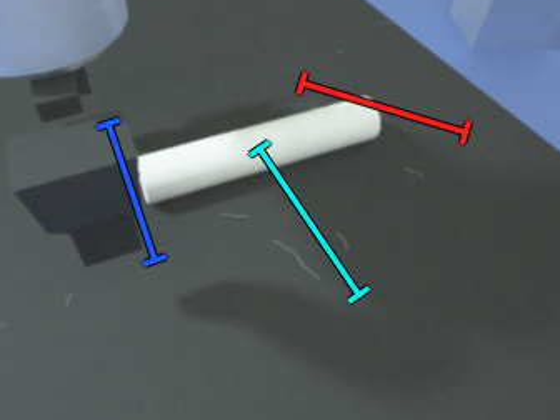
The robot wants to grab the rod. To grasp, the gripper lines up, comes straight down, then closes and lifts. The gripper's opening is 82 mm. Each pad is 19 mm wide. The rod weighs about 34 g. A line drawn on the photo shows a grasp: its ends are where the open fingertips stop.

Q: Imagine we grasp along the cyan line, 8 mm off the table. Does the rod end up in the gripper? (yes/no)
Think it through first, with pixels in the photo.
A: Open fingertips: [259, 148] and [358, 294]
Way in: a finger hits the rod at [241, 134].
Answer: no
